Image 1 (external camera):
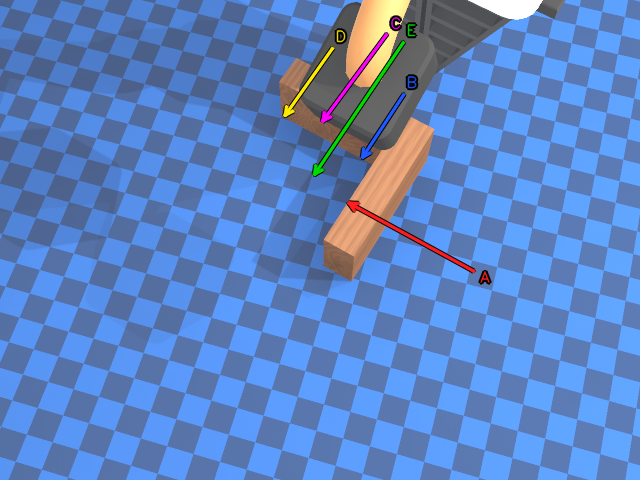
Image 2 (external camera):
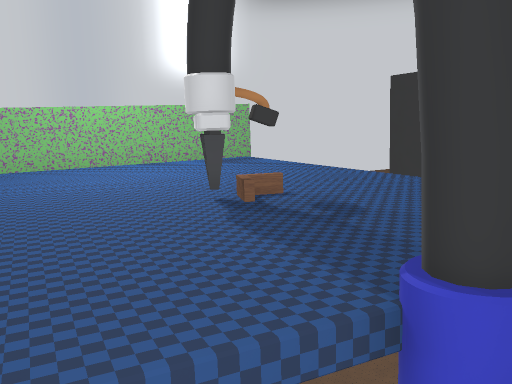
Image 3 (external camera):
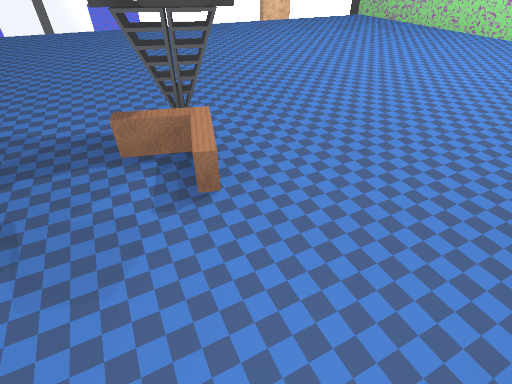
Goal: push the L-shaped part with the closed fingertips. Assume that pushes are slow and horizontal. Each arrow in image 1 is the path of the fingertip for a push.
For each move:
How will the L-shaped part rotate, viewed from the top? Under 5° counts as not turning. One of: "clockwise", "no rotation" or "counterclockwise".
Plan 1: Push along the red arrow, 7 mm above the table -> clockwise
